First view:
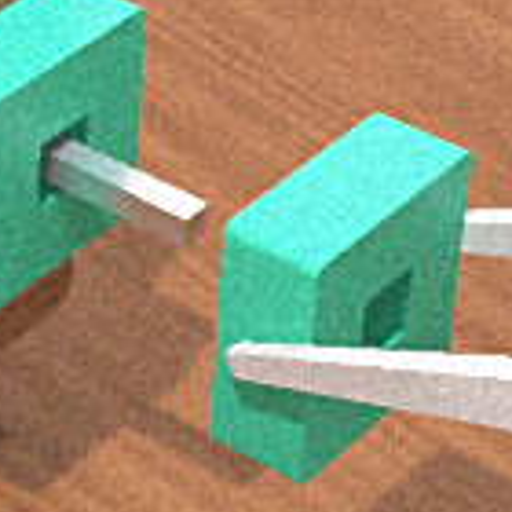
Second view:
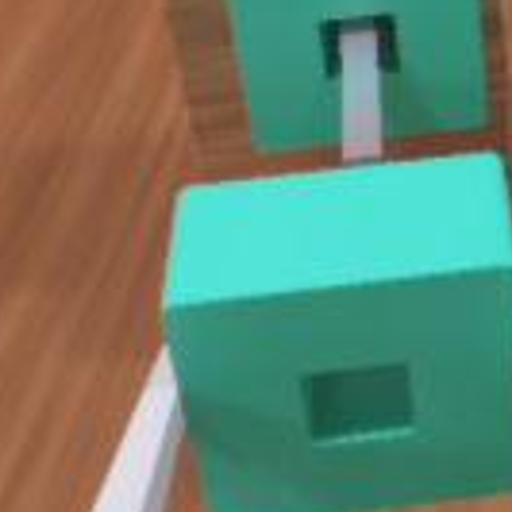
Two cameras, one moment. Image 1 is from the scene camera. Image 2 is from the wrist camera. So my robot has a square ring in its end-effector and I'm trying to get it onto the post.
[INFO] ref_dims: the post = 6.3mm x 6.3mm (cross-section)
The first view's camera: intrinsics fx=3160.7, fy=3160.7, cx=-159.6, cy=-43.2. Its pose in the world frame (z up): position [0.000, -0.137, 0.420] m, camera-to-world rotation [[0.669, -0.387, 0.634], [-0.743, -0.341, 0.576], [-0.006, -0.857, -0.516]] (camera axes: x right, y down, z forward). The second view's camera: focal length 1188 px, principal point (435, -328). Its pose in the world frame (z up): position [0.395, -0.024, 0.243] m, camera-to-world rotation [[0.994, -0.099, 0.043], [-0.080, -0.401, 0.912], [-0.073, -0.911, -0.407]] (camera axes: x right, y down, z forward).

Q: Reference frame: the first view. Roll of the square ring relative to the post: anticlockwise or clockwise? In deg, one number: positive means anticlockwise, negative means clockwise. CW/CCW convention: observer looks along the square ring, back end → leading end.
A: 0
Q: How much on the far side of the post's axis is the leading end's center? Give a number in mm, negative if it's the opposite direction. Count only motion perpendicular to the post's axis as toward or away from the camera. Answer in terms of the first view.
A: -2
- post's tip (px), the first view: (195, 225)
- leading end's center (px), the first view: (294, 274)
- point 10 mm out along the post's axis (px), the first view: (241, 247)
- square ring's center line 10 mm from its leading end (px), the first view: (342, 297)
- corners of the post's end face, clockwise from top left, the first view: (185, 219), (207, 203), (205, 232), (184, 247)
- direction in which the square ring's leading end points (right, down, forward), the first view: [-0.74, -0.34, 0.58]
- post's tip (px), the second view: (363, 170)
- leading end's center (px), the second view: (355, 283)
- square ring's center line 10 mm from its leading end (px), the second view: (356, 344)
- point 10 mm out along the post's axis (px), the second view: (365, 219)
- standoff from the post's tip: 23 mm
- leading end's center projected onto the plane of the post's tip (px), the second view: (353, 166)
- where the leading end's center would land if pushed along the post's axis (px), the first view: (190, 224)
